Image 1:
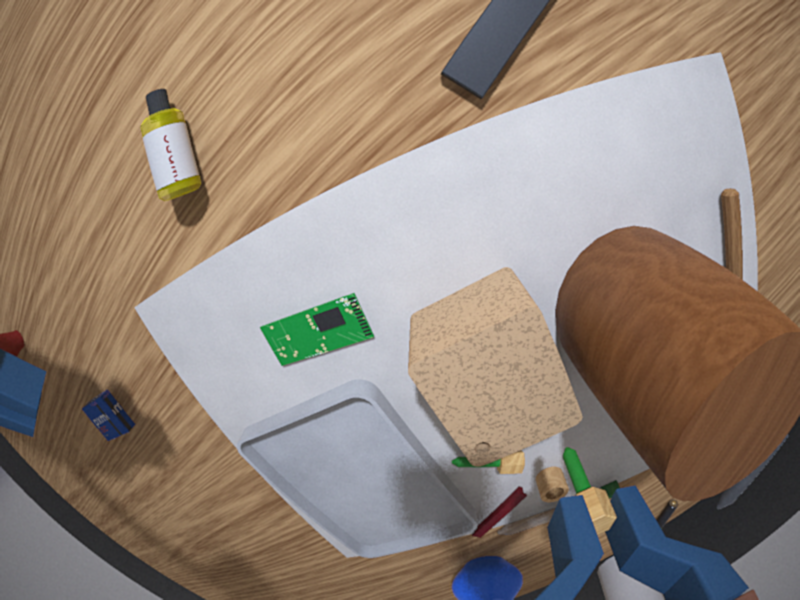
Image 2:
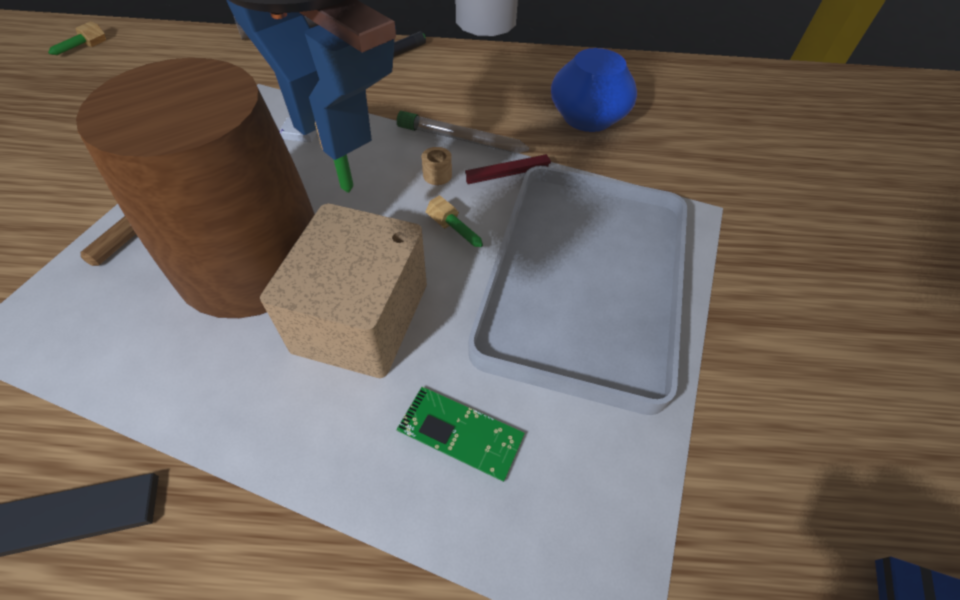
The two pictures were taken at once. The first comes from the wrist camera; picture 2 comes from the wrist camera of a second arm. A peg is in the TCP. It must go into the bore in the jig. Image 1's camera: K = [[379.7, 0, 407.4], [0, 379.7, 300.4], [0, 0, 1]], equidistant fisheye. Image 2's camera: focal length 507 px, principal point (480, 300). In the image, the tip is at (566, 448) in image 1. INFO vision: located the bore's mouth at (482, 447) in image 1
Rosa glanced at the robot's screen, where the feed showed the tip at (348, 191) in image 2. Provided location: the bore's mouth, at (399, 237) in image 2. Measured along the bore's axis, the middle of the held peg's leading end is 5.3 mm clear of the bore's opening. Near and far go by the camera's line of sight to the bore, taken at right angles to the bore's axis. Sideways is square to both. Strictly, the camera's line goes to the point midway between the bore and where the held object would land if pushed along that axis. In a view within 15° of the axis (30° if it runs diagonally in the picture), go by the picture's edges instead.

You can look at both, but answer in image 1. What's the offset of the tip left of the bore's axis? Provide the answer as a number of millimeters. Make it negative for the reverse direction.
-35.9
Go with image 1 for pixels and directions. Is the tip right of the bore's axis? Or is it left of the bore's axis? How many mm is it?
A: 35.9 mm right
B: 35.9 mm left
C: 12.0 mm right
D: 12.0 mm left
A
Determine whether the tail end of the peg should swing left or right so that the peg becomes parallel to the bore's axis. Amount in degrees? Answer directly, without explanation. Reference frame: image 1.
0°
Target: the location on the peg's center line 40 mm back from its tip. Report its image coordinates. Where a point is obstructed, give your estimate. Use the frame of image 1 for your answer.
(594, 518)
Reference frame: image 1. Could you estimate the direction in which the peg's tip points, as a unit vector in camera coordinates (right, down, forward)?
[0.03, -0.39, 0.92]
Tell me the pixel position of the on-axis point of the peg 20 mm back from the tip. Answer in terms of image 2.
(340, 159)
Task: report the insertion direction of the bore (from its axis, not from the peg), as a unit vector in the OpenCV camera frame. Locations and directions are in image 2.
[-0.03, 0.59, 0.81]
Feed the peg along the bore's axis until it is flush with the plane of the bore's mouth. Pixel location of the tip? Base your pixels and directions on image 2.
(350, 199)
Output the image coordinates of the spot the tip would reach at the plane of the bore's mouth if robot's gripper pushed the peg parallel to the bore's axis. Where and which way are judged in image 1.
(563, 440)
